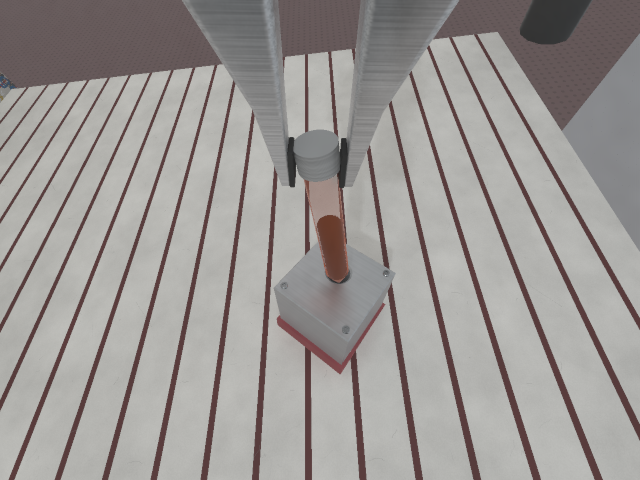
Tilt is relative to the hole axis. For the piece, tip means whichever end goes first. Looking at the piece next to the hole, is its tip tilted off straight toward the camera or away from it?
Its tip is tilted off away from the camera.

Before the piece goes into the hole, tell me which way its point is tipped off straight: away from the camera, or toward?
Away

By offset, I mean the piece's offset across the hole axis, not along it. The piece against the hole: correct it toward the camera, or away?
away

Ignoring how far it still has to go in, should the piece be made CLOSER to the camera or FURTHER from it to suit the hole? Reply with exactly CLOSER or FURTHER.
FURTHER

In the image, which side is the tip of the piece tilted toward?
Right

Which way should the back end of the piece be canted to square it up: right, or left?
It should be canted right.

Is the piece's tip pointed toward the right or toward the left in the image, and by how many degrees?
Toward the right, 9°
